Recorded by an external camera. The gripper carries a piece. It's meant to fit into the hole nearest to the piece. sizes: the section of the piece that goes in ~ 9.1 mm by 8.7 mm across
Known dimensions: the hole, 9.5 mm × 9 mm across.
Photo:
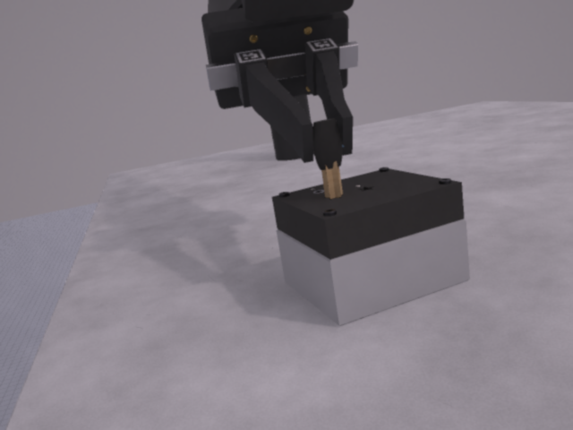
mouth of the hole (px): (334, 196)
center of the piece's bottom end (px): (334, 196)
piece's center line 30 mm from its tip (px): (326, 137)
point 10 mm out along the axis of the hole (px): (331, 177)
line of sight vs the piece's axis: 76°
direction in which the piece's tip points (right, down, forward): [0.16, 0.95, 0.27]
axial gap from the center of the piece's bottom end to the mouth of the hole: 0.2 mm
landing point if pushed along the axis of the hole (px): (334, 196)
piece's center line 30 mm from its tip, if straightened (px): (326, 137)
